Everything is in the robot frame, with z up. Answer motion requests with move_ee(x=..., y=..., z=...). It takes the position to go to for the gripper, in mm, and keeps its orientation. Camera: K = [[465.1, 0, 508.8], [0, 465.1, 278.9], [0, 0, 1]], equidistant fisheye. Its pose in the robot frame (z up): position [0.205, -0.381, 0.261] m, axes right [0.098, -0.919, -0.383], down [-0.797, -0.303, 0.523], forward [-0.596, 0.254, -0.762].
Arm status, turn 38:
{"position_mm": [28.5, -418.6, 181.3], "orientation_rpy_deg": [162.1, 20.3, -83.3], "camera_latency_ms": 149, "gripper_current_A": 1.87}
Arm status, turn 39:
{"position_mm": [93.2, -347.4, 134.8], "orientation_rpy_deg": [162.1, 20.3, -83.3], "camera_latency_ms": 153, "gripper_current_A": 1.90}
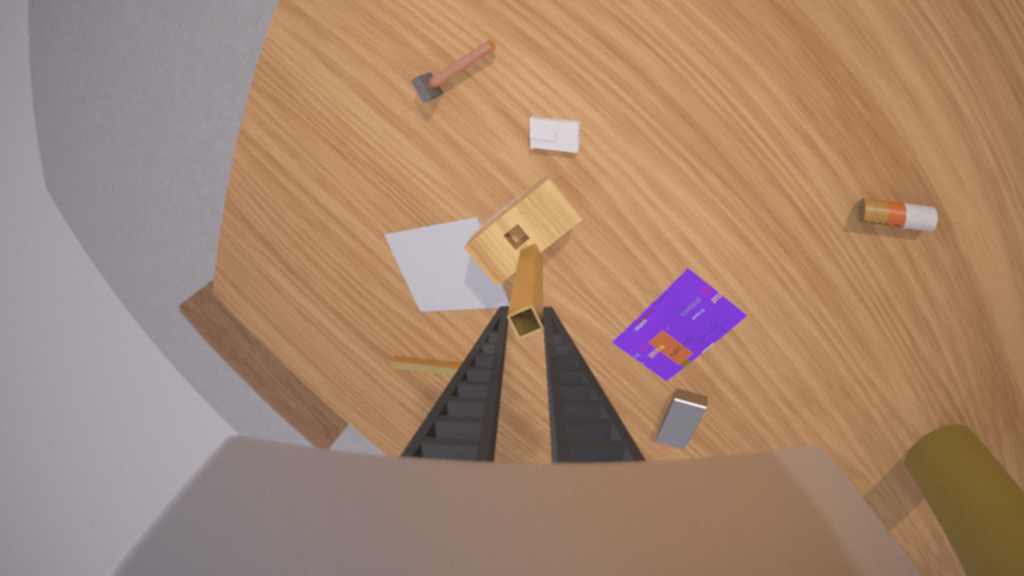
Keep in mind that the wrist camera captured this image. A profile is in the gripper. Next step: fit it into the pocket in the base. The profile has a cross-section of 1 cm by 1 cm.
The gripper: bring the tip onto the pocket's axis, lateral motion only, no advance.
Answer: move_ee(x=101.4, y=-337.3, z=134.9)
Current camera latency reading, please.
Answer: 153 ms
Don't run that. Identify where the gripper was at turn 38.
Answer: [28.5, -418.6, 181.3]
